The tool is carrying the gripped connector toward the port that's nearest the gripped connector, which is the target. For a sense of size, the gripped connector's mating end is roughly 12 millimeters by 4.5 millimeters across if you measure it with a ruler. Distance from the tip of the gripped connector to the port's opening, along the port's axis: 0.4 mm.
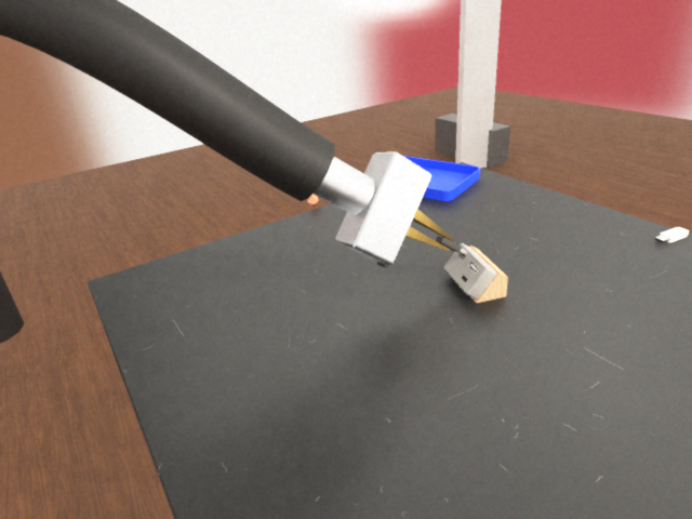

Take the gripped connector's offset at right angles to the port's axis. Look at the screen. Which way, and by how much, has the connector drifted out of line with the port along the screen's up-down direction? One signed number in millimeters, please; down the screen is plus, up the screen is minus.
-4 mm
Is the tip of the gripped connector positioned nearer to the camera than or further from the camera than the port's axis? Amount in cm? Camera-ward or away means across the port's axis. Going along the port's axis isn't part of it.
Unclear from this view: probably between 0.4 cm nearer and 0.6 cm further. A closer look or another angle would help.
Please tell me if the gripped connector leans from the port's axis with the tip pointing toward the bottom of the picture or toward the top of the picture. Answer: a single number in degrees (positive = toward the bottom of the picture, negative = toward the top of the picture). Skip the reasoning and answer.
0
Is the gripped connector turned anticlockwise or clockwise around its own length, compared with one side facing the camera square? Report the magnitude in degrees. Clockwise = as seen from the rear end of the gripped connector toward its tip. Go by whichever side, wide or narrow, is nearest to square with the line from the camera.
Can't tell exactly from this view: somewhere between 21 deg clockwise and 24 deg anticlockwise. A closer look or another angle would help.
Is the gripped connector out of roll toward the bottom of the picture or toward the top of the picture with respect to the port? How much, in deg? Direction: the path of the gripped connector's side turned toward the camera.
Unclear from this view: probably between 41 deg up and 3 deg down. A closer look or another angle would help.
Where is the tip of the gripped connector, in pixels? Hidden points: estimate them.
[464, 252]
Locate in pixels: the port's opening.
[462, 255]
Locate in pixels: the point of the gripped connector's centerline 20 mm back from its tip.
[453, 246]
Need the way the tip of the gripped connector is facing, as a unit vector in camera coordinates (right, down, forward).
[0.80, 0.37, 0.47]
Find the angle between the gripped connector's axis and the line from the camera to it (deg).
51 deg
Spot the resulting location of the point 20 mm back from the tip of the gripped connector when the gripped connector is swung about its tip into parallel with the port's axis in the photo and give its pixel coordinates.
[452, 246]
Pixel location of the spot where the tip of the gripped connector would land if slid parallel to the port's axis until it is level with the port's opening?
[464, 252]
